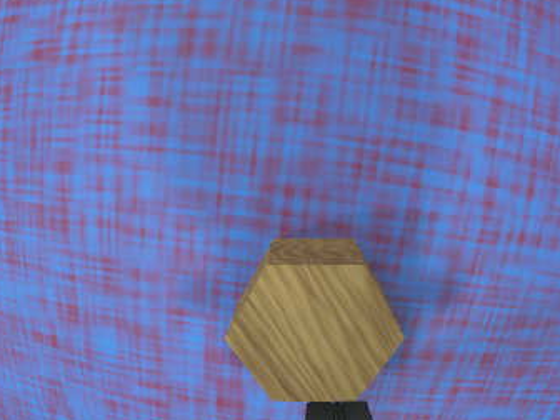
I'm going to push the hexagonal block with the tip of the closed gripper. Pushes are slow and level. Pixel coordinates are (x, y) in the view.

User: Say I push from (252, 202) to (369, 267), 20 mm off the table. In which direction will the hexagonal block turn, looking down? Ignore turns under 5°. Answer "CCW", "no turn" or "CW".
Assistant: CW
